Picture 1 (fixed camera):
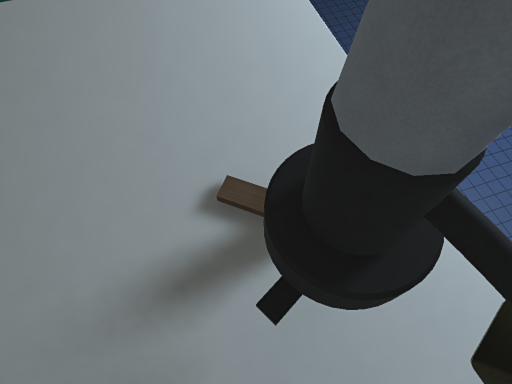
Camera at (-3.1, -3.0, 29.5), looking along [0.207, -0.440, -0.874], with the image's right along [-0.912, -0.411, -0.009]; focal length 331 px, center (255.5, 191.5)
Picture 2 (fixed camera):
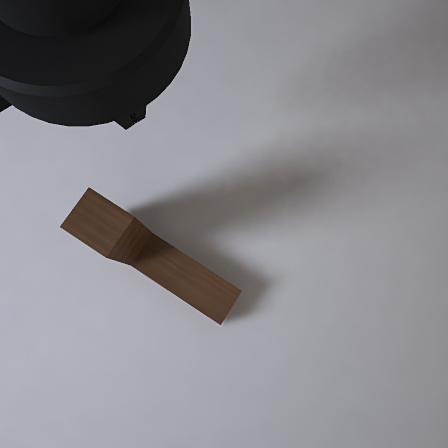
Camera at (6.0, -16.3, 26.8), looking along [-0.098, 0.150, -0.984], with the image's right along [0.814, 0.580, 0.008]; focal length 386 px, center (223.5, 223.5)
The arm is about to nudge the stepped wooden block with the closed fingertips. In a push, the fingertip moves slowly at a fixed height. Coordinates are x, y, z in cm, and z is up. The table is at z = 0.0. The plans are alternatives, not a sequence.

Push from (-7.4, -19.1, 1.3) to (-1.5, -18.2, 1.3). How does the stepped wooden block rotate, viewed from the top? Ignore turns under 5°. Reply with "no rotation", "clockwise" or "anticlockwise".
anticlockwise

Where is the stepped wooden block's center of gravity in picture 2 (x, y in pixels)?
(135, 245)

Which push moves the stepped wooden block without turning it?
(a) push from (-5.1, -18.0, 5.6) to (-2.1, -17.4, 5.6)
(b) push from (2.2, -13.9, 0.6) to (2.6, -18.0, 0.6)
(a)
